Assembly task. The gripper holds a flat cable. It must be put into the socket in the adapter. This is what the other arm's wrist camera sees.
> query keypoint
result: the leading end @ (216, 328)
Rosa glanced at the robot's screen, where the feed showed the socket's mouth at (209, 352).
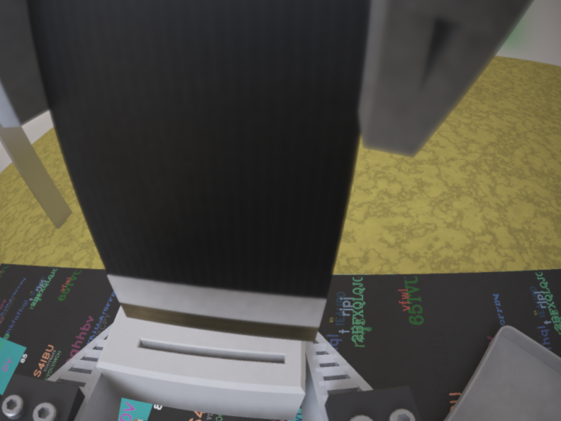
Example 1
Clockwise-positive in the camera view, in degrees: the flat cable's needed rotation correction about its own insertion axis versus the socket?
-3°

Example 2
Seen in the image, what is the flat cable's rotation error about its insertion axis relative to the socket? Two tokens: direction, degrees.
clockwise 3

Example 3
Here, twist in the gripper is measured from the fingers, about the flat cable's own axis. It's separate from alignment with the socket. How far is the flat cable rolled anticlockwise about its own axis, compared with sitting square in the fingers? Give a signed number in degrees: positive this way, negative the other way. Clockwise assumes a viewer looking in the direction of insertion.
7

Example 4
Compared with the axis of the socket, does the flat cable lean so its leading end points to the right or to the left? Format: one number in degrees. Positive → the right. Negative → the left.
1

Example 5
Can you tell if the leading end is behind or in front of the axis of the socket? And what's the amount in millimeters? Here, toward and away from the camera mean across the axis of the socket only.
In front, 5.9 mm
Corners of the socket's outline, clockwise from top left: (140, 339), (285, 354), (285, 362), (138, 346)
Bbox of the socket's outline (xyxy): [138, 339, 285, 362]
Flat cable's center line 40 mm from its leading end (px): (178, 28)
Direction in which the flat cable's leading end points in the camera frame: [0.03, 0.75, 0.66]
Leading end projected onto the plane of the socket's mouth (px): (222, 376)
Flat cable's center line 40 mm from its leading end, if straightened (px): (185, 27)
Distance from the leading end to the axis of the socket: 6.2 mm
